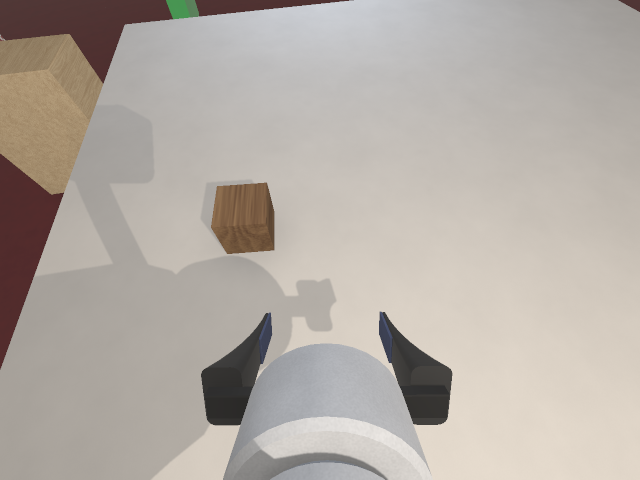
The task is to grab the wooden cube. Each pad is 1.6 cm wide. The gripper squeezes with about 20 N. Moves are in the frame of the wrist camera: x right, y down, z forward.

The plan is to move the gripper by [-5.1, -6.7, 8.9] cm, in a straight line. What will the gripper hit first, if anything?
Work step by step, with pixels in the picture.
Path of the gripper's tip: [325, 323] to [270, 225]
Height above the table: 6.5 cm to 2.5 cm
After 10.0 cm, a finger hits the wooden cube at [237, 231].
Answer: The wooden cube
